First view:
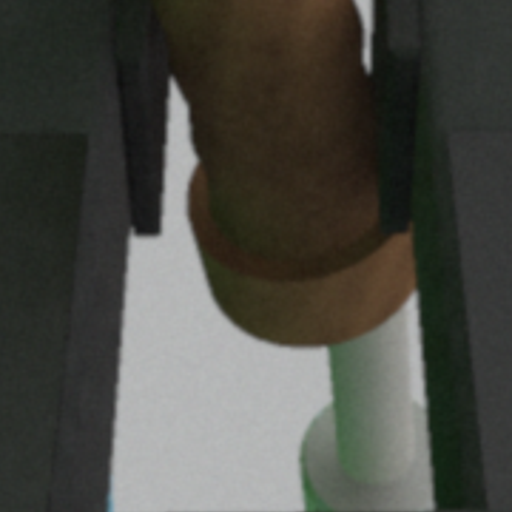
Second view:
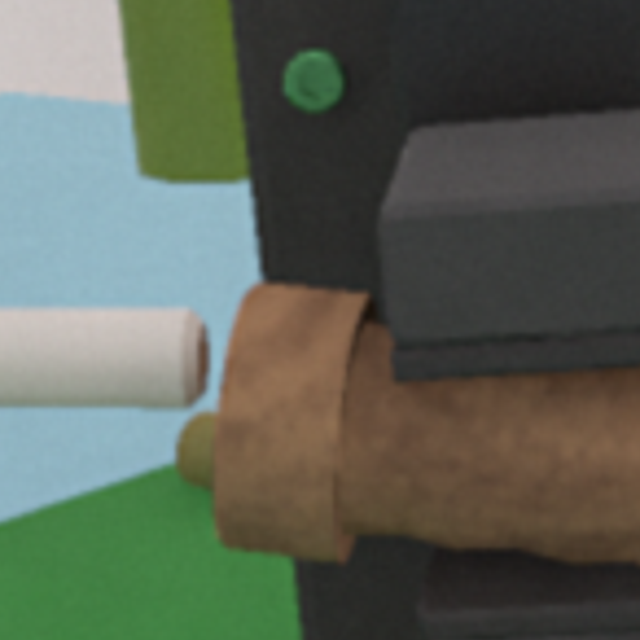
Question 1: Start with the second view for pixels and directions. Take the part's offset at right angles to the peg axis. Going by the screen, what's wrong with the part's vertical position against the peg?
It's low

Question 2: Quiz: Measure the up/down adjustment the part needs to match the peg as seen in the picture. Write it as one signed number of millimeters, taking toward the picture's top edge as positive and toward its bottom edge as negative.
+3.8 mm

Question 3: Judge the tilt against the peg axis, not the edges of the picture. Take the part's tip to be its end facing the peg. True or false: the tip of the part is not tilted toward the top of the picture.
False

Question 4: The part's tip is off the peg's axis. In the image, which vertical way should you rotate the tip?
Down
